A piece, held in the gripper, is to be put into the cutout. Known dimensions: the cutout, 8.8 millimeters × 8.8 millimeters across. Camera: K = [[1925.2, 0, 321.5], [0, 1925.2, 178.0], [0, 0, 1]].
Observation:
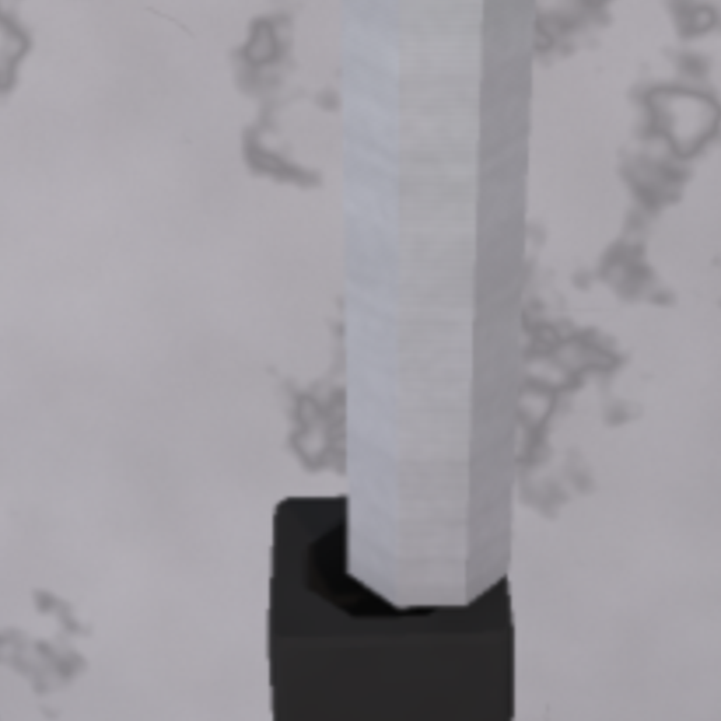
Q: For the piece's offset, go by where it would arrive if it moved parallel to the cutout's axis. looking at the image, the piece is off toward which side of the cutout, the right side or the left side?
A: the right side

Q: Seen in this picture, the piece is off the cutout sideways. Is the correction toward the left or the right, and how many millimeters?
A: Toward the left, 2.2 mm

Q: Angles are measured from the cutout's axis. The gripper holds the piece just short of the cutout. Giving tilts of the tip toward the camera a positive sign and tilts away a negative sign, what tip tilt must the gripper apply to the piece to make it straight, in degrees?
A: +5°

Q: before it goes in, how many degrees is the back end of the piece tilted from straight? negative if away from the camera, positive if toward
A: +5°

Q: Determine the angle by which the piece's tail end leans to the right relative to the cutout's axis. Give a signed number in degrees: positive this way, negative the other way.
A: +1

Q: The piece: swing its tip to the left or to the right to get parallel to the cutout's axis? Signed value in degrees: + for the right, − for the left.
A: +1

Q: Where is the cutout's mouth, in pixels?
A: (388, 561)

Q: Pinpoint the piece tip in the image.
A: (427, 552)

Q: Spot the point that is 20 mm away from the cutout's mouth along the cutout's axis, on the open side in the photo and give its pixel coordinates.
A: (378, 237)

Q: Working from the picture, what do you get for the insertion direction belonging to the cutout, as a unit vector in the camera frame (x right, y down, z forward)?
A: [0.04, 0.89, 0.45]

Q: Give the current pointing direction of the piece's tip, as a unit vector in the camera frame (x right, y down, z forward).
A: [0.02, 0.85, 0.53]

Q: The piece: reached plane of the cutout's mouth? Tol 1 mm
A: Yes

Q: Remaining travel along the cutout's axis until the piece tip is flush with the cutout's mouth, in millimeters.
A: 0.5 mm

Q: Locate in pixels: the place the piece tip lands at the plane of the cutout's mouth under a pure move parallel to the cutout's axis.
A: (427, 560)

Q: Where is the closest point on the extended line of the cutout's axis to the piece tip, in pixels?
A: (388, 553)
